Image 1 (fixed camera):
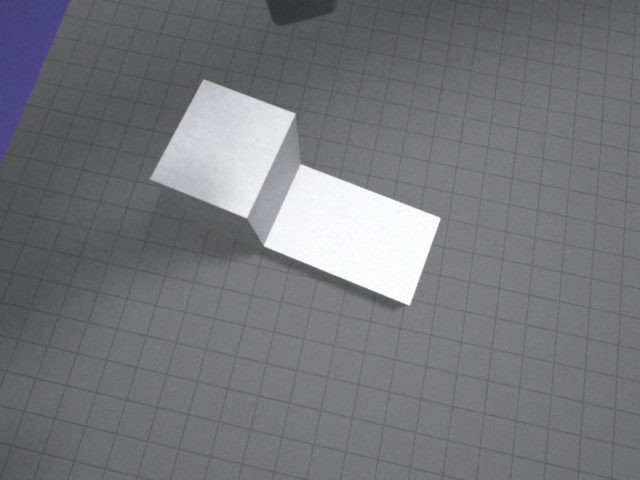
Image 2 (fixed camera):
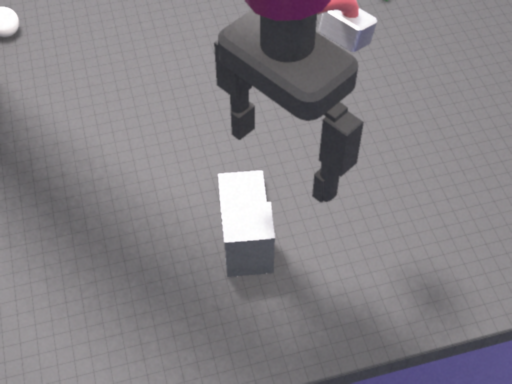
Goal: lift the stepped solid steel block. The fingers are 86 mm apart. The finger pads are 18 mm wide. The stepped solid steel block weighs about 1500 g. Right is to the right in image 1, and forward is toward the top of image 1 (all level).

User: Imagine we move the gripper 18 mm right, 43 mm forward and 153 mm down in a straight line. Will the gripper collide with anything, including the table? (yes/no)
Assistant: no
